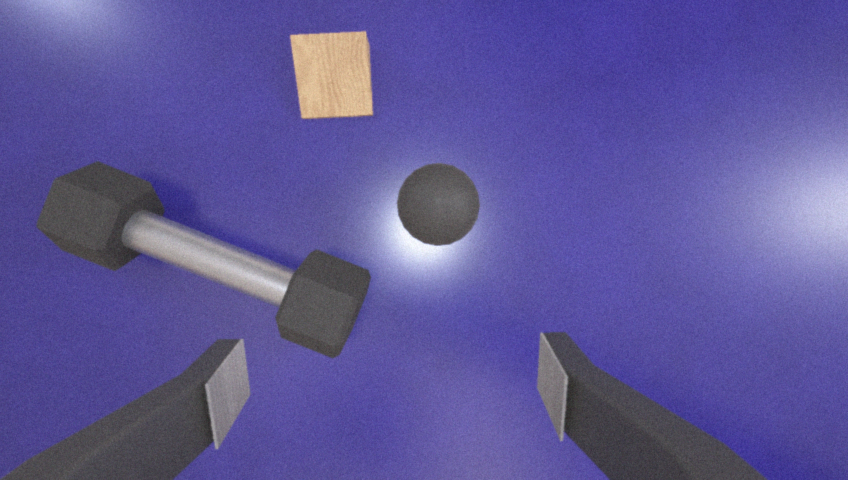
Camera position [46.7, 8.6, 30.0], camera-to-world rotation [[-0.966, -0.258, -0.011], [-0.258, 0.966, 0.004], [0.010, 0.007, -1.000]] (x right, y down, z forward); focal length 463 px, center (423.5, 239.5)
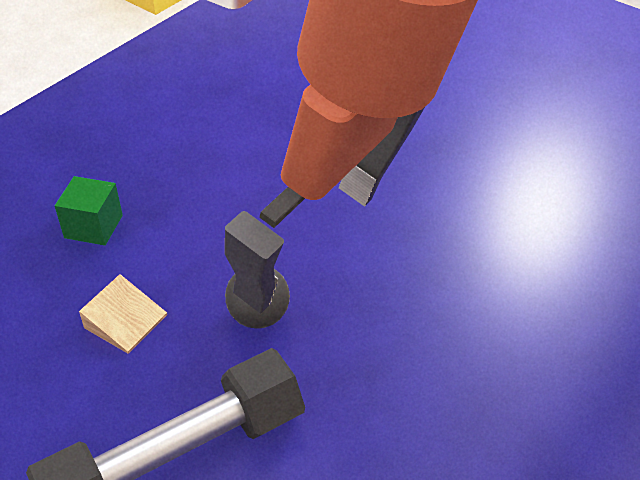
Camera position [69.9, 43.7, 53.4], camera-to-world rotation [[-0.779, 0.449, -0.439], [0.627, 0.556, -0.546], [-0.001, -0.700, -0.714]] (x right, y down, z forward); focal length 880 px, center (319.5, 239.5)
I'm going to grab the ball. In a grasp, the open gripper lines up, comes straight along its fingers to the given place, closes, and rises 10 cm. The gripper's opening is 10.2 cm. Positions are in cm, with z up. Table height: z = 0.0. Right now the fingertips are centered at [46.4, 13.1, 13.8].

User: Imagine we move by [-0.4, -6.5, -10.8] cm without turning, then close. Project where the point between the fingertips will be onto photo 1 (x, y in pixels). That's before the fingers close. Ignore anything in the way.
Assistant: [439, 206]

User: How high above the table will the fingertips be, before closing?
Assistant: 3.0 cm

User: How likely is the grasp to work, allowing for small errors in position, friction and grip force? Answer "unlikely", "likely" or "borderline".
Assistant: likely
